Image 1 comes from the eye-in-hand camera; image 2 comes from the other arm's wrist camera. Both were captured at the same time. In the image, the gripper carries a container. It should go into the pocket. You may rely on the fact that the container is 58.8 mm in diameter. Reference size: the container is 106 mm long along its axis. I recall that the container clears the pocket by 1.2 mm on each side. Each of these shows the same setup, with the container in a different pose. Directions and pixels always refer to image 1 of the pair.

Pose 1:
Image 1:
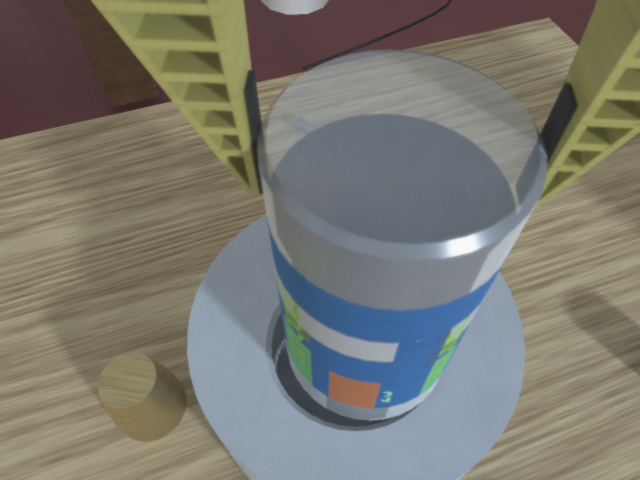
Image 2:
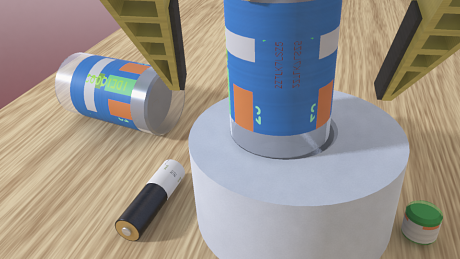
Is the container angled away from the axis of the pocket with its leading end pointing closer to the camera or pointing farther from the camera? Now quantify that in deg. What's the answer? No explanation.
0°
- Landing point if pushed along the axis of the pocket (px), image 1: (365, 341)

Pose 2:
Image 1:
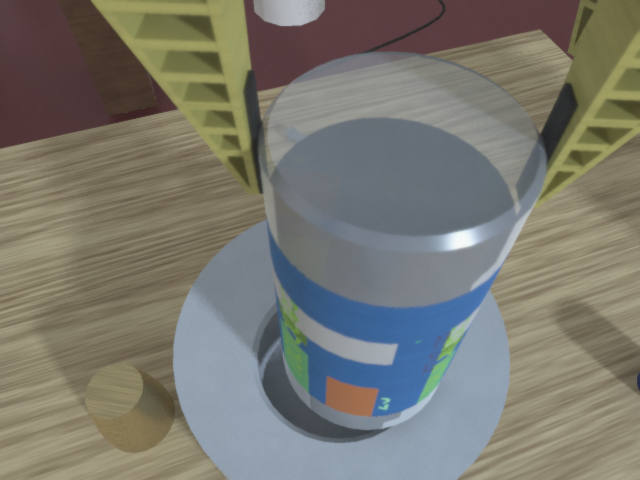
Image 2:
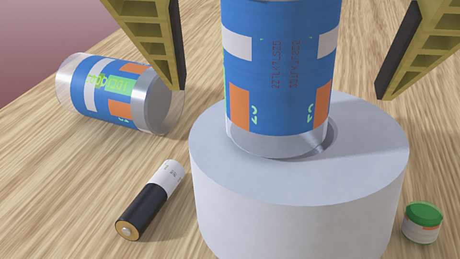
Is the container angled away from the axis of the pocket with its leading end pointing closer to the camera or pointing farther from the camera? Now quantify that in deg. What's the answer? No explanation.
Closer, 2°
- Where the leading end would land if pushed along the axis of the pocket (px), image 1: (362, 353)

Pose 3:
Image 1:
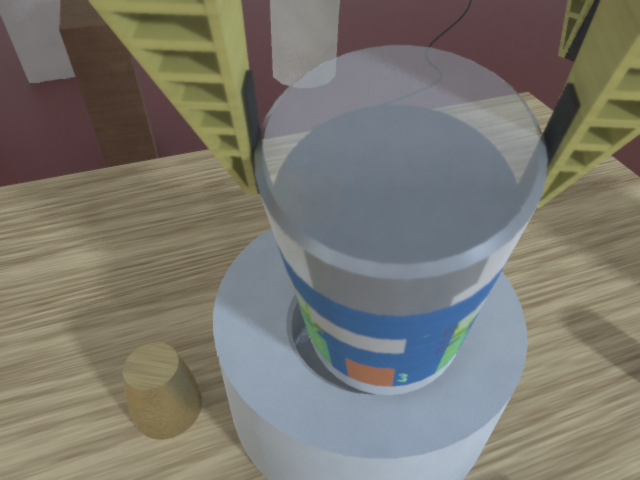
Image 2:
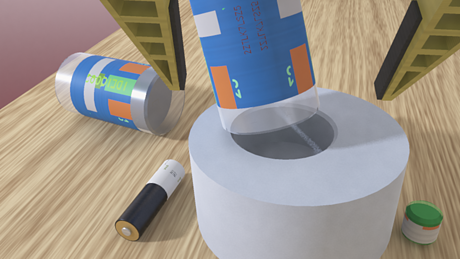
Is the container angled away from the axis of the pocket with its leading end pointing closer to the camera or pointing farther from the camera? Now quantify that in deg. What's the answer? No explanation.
Farther, 18°
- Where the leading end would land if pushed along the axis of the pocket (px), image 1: (382, 331)

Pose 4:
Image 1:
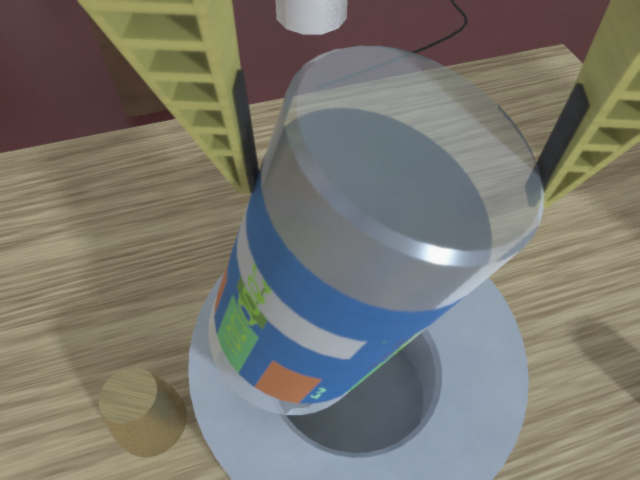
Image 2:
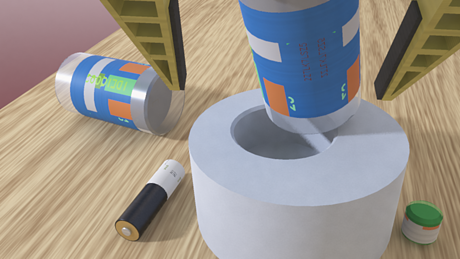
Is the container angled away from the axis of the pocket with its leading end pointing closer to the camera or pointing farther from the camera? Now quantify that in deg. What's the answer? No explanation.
Farther, 2°
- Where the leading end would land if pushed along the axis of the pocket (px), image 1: (289, 345)

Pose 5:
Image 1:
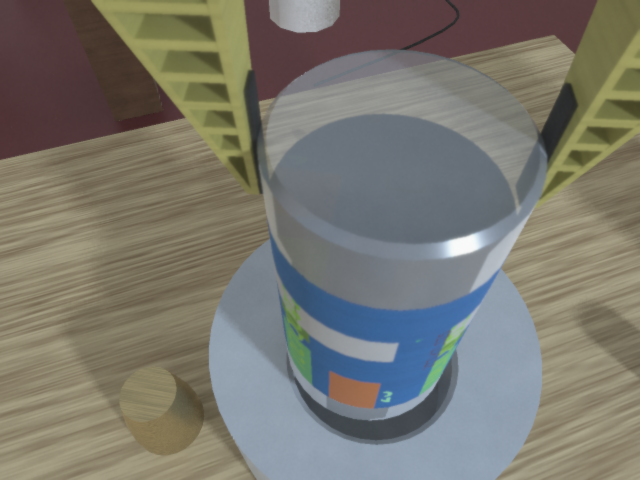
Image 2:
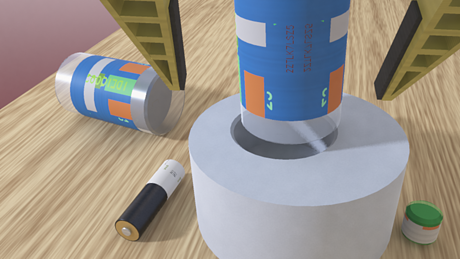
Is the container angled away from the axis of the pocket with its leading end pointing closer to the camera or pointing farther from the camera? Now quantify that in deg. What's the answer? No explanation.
Farther, 1°
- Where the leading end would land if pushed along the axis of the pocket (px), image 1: (364, 348)
